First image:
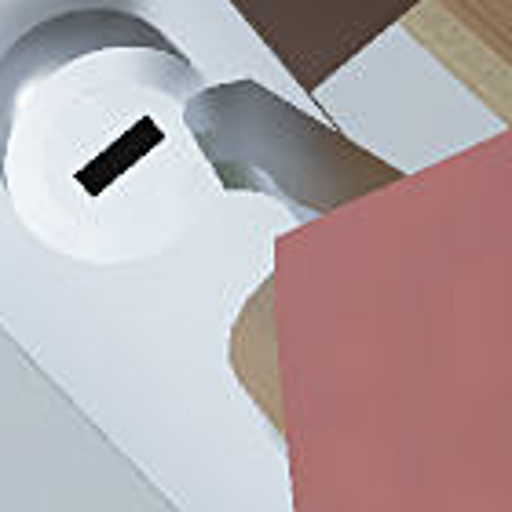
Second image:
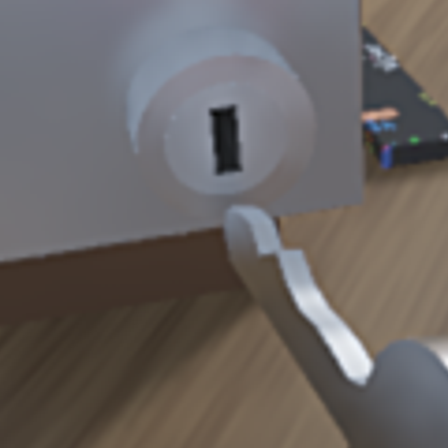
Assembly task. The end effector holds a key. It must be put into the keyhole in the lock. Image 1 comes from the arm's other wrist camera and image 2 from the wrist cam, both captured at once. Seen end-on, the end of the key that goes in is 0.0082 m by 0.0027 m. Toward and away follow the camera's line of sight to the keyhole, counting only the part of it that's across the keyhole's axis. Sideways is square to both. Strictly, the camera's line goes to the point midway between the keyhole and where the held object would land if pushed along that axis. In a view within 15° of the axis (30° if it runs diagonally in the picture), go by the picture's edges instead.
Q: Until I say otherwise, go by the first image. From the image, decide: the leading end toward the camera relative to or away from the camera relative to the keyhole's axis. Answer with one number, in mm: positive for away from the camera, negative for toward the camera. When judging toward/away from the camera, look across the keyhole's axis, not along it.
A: -0.4
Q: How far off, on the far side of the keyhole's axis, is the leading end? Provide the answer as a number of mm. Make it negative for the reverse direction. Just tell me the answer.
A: -0.4
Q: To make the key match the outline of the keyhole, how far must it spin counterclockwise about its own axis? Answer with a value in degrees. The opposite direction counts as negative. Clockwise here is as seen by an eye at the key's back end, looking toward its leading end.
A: 11
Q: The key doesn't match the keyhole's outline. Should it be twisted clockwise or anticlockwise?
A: anticlockwise
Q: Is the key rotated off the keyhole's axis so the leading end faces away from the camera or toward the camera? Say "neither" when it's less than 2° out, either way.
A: Away
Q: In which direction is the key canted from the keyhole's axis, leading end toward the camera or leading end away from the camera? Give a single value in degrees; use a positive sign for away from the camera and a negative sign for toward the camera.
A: 9
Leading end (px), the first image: (204, 106)
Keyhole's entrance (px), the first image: (119, 156)
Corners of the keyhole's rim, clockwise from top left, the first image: (72, 175), (146, 113), (166, 136), (93, 198)
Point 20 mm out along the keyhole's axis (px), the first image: (203, 274)
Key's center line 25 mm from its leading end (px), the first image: (325, 196)
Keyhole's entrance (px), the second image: (225, 140)
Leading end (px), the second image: (236, 216)
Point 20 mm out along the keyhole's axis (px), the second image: (267, 228)
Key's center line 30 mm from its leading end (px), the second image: (359, 391)
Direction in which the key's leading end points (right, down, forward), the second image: [-0.20, -0.50, 0.84]
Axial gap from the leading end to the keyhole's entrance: 2.8 mm
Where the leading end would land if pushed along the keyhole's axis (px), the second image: (231, 205)
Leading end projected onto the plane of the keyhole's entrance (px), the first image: (193, 94)
